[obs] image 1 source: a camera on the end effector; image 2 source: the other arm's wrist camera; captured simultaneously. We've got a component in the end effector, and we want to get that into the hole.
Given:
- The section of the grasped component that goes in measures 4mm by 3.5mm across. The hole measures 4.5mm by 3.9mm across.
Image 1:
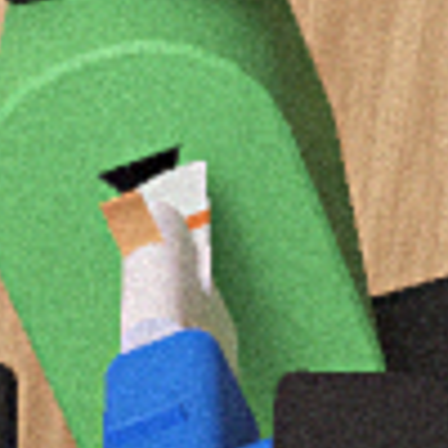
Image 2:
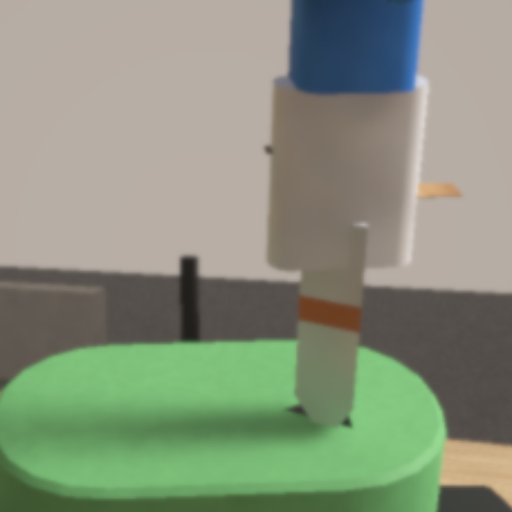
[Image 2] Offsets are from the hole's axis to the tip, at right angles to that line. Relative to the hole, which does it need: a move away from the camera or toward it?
away
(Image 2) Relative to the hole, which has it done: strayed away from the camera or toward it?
toward
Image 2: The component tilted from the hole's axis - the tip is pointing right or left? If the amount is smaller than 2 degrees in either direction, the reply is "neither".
neither
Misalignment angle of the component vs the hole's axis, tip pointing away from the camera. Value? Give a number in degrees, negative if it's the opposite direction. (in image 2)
0
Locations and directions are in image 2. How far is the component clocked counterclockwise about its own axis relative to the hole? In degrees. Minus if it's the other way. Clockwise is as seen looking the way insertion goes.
2
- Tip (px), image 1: [179, 176]
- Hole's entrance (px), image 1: [147, 182]
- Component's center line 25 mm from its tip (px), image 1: [183, 428]
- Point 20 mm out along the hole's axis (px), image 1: [144, 375]
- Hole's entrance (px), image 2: [325, 408]
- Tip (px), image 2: [327, 421]
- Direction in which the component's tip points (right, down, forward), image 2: [-0.01, 0.91, 0.41]
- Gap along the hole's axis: 0.1 mm
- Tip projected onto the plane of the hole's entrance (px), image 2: [326, 423]
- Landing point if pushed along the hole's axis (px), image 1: [179, 174]
